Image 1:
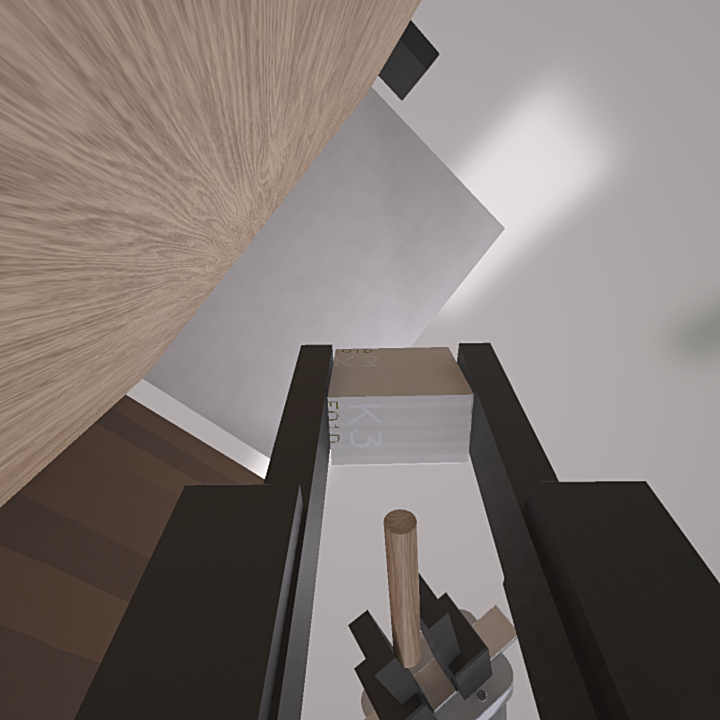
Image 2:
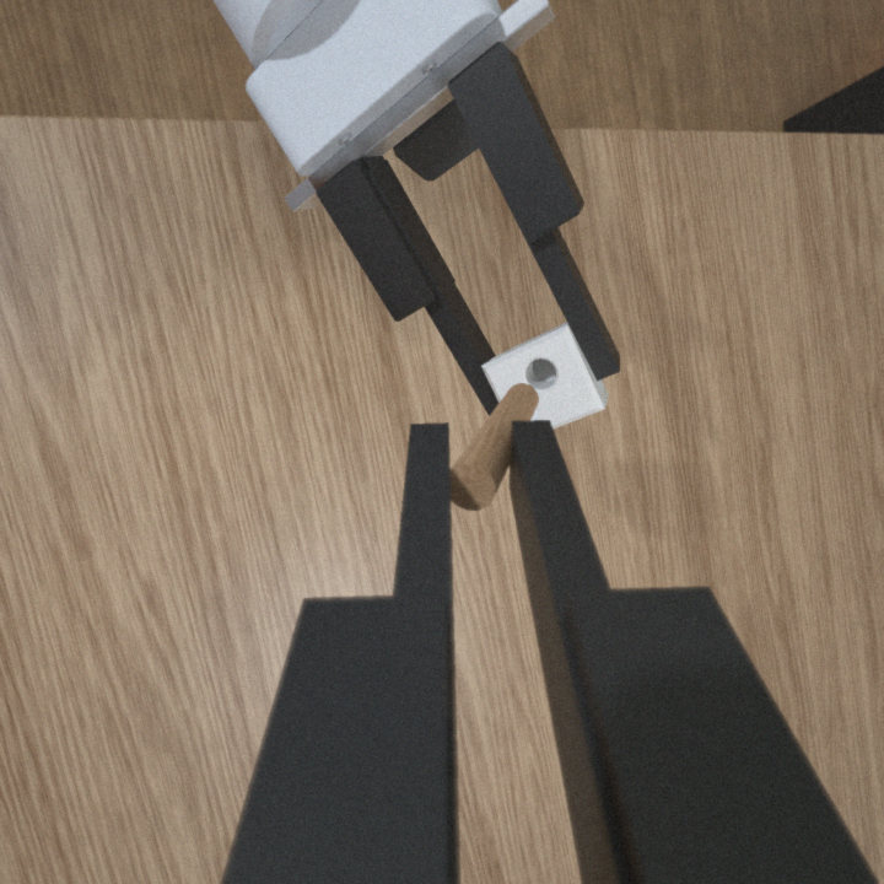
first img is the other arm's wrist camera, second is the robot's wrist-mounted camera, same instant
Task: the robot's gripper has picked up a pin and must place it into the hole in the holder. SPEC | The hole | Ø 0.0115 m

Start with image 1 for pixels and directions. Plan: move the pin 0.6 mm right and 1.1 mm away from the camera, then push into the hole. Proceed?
Not yet. That move goes the wrong way. Swing the pin's back end 3° left and 2° towards the camera, pivoting on its leading end. Move the pin 0.6 mm right and 1.1 mm towards the camera. Then push it straight in.
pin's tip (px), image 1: x=400, y=521
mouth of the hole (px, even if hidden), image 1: x=403, y=443
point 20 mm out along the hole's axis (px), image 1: x=402, y=499
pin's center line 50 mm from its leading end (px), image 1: x=405, y=625
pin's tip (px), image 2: x=522, y=399
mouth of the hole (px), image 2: x=540, y=374
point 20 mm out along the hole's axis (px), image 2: x=528, y=388
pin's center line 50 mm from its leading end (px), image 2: x=487, y=457
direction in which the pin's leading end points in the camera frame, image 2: [0.28, -0.35, 0.90]
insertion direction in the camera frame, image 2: [0.34, -0.34, 0.88]
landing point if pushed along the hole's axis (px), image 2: x=540, y=378
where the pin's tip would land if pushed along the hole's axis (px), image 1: x=401, y=440
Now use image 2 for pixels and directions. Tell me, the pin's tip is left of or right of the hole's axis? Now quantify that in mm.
right, 0.1 mm
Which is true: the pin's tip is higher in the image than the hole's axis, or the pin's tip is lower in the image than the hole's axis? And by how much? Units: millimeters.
lower, 1.3 mm
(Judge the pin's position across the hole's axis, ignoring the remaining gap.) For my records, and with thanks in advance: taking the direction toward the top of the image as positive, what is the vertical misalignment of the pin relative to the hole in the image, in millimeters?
-1.3 mm
